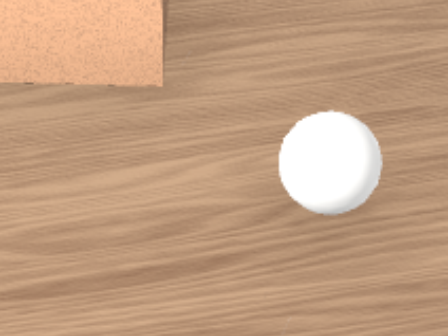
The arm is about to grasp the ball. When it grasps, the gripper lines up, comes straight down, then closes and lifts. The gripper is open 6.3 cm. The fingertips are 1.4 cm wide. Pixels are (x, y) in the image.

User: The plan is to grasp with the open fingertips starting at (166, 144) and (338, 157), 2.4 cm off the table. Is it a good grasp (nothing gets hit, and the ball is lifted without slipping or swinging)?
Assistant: No
